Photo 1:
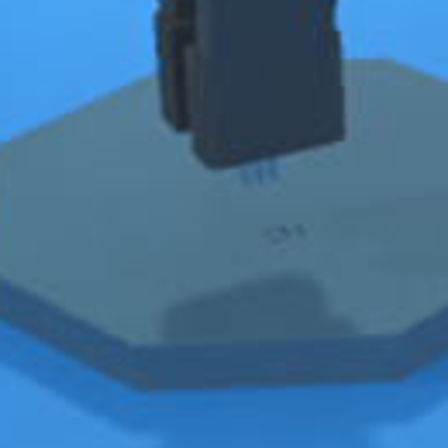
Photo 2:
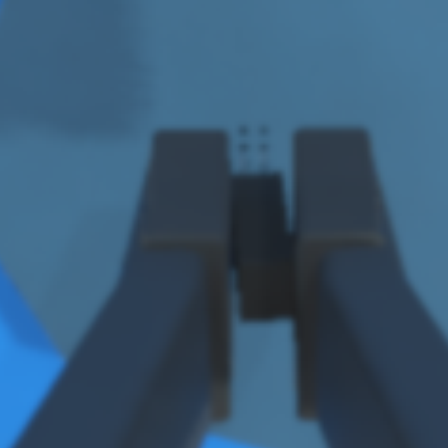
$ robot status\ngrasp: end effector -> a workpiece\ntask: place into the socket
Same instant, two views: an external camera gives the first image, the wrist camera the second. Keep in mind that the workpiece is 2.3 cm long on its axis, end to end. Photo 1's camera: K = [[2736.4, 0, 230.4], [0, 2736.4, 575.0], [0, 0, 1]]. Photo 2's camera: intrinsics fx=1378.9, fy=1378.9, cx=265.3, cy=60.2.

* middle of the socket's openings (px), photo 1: (284,232)
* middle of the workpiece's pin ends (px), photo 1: (259,182)
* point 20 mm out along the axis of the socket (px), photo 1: (278,128)
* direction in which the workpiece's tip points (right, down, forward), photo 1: [0.08, 0.84, 0.53]
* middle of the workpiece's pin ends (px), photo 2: (253,171)
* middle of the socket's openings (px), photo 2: (253,148)
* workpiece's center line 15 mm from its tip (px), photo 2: (261,248)
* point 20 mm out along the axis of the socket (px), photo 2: (253,244)
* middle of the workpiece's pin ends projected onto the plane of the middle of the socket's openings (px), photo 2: (253,122)
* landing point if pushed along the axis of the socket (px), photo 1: (263,237)
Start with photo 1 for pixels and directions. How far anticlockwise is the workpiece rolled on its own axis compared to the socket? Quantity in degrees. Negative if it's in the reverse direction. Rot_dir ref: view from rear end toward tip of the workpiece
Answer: 0
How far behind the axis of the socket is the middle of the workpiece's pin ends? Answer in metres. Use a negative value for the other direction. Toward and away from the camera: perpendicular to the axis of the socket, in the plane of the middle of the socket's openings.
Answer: -0.0014
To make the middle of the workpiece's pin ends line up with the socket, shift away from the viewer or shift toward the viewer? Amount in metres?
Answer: 0.0014 m away
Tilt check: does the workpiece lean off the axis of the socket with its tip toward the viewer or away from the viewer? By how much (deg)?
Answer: Hard to tell from this view: probably between 27° toward and 0°. A closer look or another angle would help.
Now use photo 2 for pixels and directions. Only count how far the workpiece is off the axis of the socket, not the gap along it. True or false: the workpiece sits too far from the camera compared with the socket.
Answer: False
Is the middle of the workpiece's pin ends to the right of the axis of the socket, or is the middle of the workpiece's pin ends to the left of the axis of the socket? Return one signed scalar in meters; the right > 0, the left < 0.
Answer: -0.0001
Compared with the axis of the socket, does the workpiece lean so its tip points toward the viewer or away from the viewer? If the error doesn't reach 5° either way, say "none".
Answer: none
